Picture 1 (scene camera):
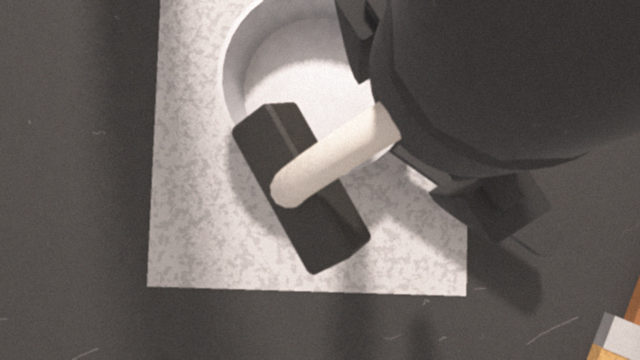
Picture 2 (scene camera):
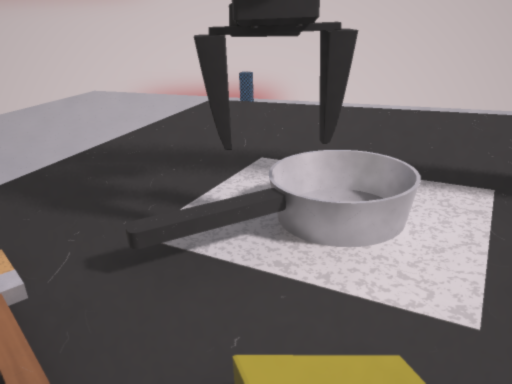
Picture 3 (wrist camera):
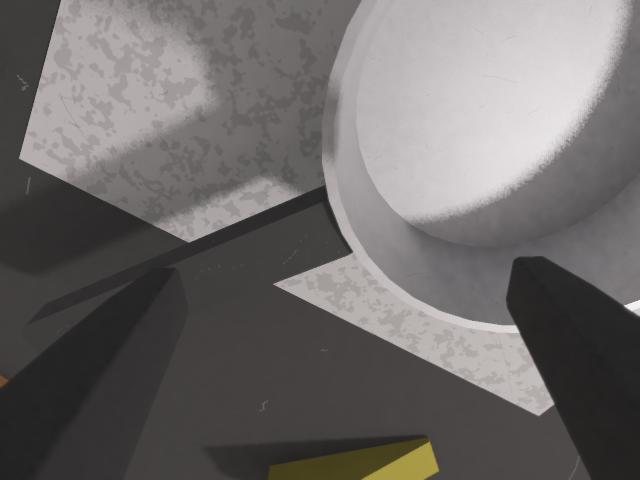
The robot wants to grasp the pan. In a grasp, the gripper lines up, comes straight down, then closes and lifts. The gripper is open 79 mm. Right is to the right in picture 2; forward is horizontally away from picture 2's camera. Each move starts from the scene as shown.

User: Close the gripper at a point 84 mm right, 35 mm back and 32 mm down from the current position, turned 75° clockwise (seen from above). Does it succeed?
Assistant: No.

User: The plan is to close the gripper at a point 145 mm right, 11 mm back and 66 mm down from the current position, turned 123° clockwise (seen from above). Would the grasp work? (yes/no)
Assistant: no

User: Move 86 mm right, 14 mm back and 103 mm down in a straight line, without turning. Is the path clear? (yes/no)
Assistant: no
